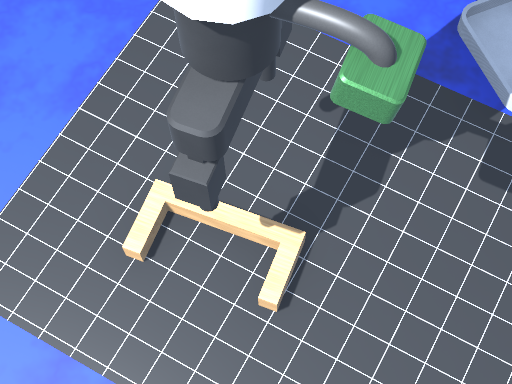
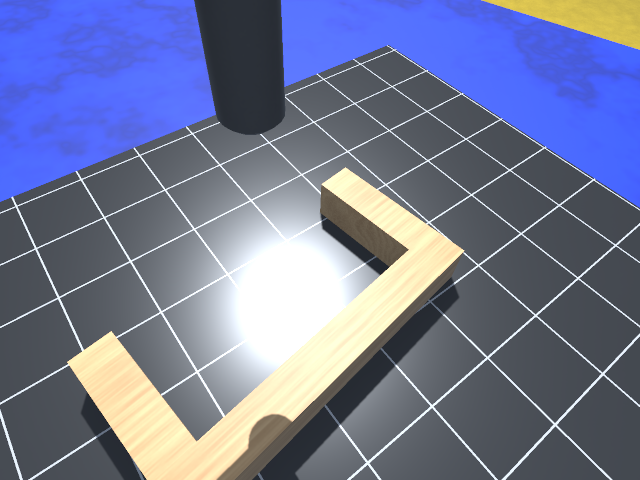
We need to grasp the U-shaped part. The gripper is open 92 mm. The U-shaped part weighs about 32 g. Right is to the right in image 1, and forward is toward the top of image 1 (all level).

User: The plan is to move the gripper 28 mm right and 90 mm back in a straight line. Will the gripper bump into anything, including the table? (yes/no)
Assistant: no
